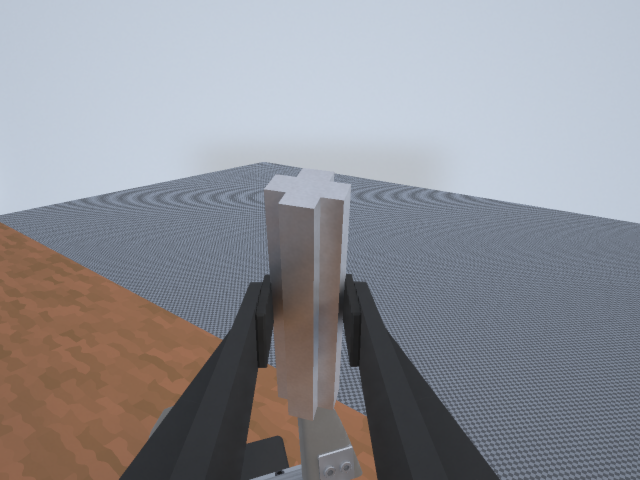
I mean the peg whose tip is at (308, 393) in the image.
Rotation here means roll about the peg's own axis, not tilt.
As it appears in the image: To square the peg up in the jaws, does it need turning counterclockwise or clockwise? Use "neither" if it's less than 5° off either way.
Counterclockwise
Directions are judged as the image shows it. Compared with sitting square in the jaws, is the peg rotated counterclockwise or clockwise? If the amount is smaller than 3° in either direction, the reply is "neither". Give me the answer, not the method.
Clockwise
